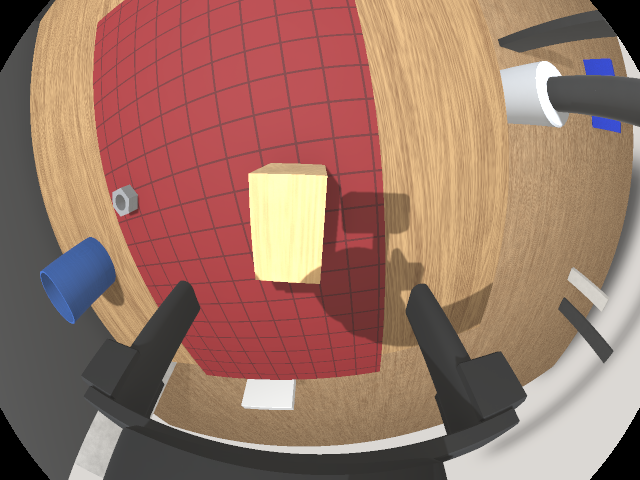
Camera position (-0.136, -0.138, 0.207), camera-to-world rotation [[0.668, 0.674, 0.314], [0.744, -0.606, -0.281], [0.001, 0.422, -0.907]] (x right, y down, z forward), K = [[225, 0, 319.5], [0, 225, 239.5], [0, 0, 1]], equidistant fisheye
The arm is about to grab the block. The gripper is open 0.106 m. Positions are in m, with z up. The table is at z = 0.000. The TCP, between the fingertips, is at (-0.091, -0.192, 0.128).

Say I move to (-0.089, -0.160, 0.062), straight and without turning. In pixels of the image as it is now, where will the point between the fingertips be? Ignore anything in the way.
(342, 214)

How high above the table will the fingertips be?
0.062 m

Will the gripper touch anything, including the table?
Yes
